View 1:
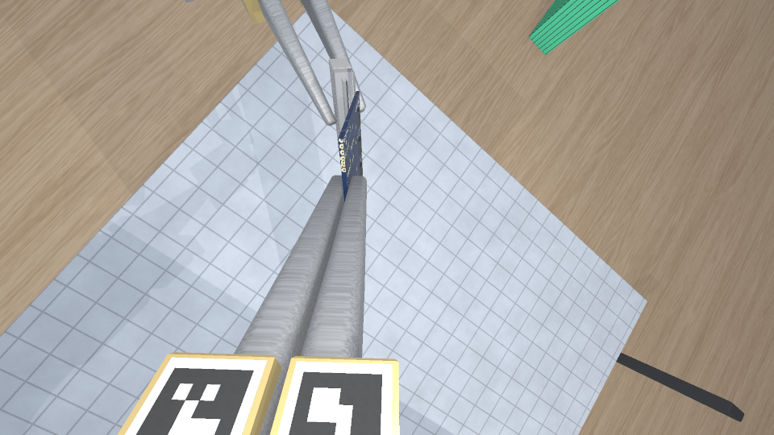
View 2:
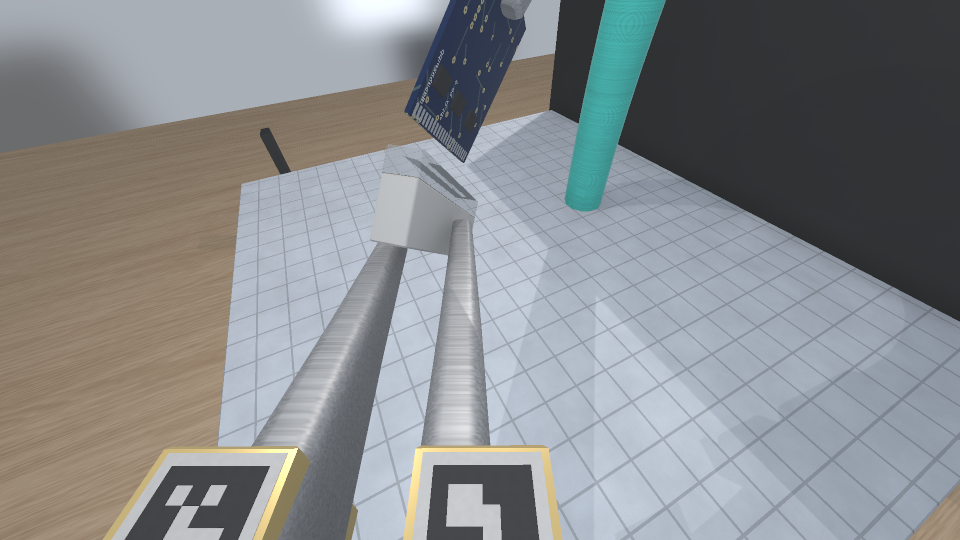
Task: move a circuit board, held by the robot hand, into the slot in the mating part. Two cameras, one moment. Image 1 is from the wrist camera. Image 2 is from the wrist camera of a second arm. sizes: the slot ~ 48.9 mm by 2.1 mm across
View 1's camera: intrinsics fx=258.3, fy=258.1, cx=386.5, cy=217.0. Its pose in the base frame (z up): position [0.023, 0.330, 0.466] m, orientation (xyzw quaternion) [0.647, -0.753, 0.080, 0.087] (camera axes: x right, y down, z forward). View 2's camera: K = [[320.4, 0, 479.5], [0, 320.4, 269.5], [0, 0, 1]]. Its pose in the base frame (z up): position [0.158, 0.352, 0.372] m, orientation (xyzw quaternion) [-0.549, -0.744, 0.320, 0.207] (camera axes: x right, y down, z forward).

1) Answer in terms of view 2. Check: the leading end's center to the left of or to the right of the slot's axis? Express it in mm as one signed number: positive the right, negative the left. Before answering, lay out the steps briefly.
Leading end at (440, 143), slot at (444, 179)
Gap along the axis ≈ 11.9 mm
Pushed straight in, it lands at (433, 178)
Its miss has a component of 10.1 px to the left
Scale that way ≈ 3.1 px/mm
Offset = 10.1 / 3.1 = 3.3 mm
Answer: -3.3

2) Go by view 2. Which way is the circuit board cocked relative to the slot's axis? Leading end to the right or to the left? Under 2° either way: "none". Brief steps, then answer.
Leading end at (440, 143)
30 mm back along its center line: (480, 52)
If it were straight, that would be at (457, 52)
The difference has a component of 22.6 px to the right
At about 3.18 px/mm, that's 22.6 / 3.18 = 7.1 mm
Its back end leans asin(7.1 / 30) = 14° that way, so its leading end points to the left
Answer: Left

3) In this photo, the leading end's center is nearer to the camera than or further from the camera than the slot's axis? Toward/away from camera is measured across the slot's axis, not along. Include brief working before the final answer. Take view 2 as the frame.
View 2: leading end at (440, 143), slot at (444, 179)
View 1: leading end at (359, 139), slot at (348, 127)
Let g be the gap along the axis, d the offset away from view 2's camera, and s the offset to the right in view 2
s ≈ -3.3 mm
In view 2 it looks 11.1 mm out along the axis: 0.98 g - 0.21 d = 11.1
In view 1 it looks 7.3 mm out along the axis: 0.46 g + 0.88 d + 0.12 s = 7.3
Solving: g = 11.9 mm, d = 2.5 mm
Answer: Further

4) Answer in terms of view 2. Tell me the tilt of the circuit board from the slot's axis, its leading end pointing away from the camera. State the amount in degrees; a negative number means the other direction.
+11
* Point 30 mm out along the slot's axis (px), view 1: (359, 156)
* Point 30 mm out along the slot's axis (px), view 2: (461, 87)
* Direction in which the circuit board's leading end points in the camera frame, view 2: [-0.44, 0.88, 0.17]
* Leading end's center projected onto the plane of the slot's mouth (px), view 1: (355, 128)

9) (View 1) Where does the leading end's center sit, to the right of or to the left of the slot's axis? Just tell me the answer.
Right

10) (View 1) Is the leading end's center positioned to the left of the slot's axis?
No
